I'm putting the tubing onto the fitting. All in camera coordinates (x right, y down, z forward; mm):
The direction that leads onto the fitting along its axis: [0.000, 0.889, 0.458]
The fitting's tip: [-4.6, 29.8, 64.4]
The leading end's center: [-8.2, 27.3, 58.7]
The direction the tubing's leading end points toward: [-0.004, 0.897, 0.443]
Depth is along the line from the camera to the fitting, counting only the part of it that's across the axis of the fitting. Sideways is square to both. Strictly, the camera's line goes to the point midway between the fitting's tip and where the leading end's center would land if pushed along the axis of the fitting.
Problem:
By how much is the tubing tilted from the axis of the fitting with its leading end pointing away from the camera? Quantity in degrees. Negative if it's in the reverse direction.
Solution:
-1

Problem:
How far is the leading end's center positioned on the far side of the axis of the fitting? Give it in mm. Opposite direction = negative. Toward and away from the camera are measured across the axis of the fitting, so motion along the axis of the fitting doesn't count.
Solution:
-3.4

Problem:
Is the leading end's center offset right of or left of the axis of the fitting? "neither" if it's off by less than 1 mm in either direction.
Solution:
Left
